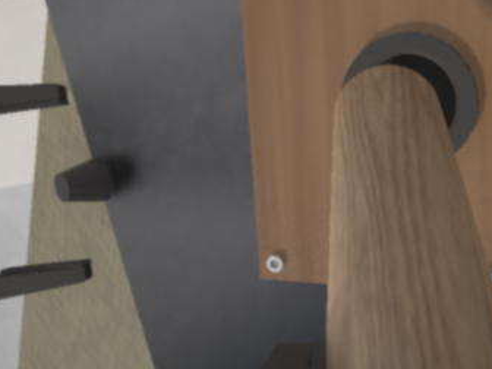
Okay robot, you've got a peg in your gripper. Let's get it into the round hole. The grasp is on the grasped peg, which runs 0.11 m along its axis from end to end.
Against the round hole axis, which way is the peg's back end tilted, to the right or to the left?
Right
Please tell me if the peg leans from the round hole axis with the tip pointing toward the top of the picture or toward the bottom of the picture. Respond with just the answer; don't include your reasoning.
Up
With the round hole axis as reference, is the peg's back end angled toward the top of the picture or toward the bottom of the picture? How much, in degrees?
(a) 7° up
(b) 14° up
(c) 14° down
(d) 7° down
c
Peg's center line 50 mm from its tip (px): (402, 230)
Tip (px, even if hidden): (386, 112)
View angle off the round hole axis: 14°
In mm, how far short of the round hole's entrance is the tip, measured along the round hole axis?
Hard to tell when looking along the axis: probably 11 to 31 mm. A look from the side would help.
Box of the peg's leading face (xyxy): [343, 71, 430, 152]
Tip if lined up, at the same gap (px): (386, 117)
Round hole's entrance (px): (407, 103)
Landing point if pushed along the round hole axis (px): (407, 98)
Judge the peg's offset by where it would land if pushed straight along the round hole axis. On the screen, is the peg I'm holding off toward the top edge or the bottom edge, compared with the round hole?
top
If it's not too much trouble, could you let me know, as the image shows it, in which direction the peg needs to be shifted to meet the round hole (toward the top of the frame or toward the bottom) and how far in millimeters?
Toward the bottom of the frame, 1.1 mm
